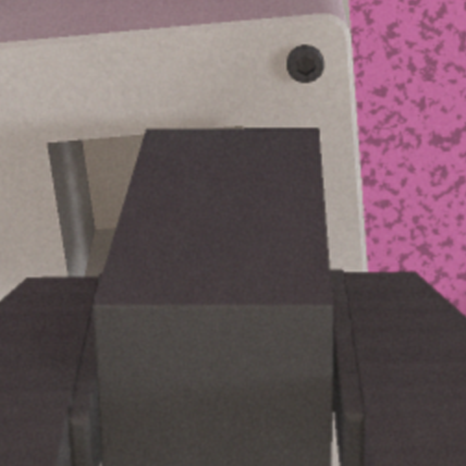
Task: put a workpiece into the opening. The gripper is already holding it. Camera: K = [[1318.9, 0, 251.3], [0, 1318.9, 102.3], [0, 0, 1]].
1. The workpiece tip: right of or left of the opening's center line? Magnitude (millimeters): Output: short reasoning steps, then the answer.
Tip at (234, 207), opening at (156, 223)
Gap along the axis ≈ 6.6 mm
Pushed straight in, it lands at (234, 184)
Its miss has a component of 74.8 px right
Scale that way ≈ 8.35 px/mm
Offset = 74.8 / 8.35 = 9.0 mm
Answer: Right, 9.0 mm
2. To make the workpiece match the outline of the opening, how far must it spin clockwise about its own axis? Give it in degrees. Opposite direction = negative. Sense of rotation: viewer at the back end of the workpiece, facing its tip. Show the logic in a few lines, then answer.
Across its tip, its midline runs from (149, 208) to (319, 207)
Matched to the opening, that would run from (149, 214) to (318, 201)
So it's rolled about 4° clockwise
Answer: -4
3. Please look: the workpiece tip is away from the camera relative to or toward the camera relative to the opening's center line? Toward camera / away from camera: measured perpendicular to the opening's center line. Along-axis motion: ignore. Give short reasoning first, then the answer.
Tip at (234, 207), opening at (156, 223)
Gap along the axis ≈ 6.6 mm
Pushed straight in, it lands at (234, 184)
Its miss has a component of 45.0 px toward the camera
Scale that way ≈ 7.61 px/mm
Offset = 45.0 / 7.61 = 5.9 mm
Answer: Toward
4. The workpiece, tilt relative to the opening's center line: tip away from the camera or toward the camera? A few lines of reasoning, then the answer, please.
If it were straight, the workpiece would be seen about 25° from end-on
It's seen about 23° from end-on
Its back end leans 25 - 23 = 2° toward the camera, so its tip points away from the camera
Answer: Away
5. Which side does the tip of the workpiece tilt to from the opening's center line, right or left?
Right
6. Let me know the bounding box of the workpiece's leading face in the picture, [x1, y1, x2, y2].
[146, 127, 319, 285]
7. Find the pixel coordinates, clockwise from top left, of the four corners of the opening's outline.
(46, 142), (242, 125), (260, 300), (74, 316)
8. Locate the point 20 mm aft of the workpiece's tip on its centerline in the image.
(227, 284)
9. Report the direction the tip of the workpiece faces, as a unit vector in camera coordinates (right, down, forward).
[0.02, -0.31, 0.95]
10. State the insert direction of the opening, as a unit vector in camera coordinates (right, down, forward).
[0.00, -0.34, 0.94]
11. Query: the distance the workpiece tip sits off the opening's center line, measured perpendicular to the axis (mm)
10.7 mm
